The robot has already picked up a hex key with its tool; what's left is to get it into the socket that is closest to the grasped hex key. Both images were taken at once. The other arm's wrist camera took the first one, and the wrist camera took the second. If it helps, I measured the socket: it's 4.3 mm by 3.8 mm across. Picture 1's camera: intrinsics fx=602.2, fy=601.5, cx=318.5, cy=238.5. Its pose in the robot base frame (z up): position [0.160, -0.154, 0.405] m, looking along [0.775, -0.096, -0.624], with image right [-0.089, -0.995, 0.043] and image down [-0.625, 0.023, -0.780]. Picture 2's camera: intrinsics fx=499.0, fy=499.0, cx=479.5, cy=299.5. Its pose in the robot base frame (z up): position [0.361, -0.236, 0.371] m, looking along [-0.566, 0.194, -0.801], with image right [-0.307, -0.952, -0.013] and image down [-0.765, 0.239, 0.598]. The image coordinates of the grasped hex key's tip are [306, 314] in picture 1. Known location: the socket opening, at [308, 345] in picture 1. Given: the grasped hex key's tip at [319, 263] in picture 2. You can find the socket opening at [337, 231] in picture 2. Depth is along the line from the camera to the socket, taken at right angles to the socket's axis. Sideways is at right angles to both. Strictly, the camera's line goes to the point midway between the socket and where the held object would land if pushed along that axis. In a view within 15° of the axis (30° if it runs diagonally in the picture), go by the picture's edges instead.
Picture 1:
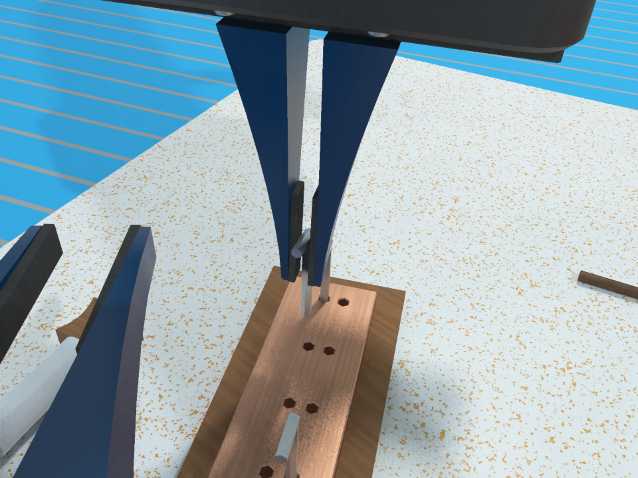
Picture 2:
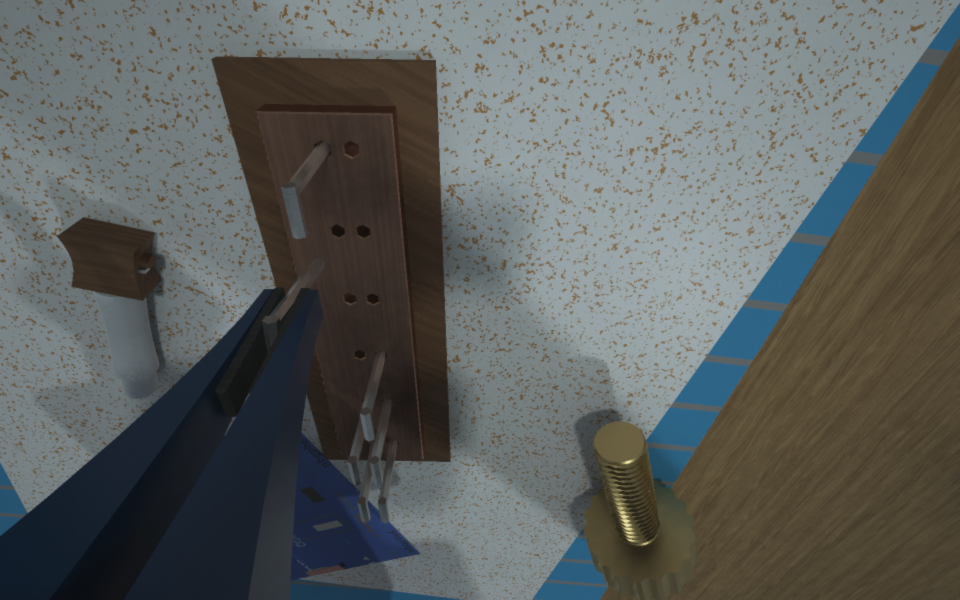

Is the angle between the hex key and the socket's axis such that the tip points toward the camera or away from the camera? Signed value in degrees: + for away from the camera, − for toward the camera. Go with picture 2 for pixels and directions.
4.5
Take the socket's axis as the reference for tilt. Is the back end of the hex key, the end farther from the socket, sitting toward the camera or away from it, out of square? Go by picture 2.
Toward the camera
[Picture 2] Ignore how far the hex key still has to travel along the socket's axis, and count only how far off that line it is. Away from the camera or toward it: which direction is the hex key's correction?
Toward the camera.
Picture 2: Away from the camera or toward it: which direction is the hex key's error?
Away from the camera.
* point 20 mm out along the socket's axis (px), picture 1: [310, 306]
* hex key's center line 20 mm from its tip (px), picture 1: [307, 266]
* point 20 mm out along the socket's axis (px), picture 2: [319, 268]
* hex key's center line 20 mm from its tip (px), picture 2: [291, 299]
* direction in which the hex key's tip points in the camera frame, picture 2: [0.05, -0.50, 0.86]
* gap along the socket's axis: 16.6 mm
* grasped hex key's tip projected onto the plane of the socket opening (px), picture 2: [334, 233]
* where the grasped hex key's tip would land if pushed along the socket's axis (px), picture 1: [304, 346]
